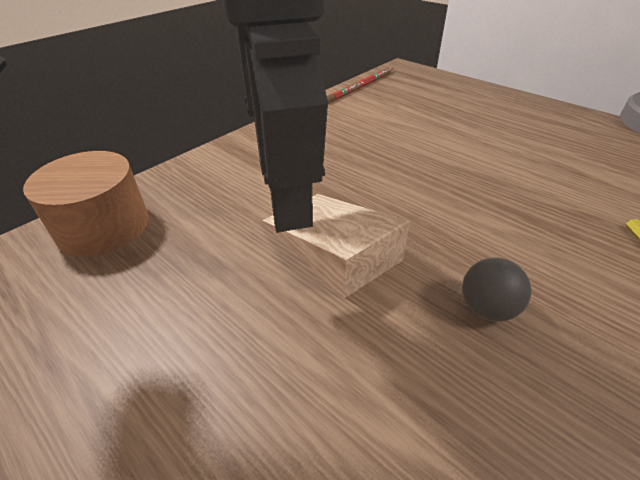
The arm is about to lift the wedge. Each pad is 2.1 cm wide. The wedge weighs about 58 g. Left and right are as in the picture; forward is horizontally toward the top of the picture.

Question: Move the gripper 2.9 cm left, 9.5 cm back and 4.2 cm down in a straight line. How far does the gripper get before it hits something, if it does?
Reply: All the way
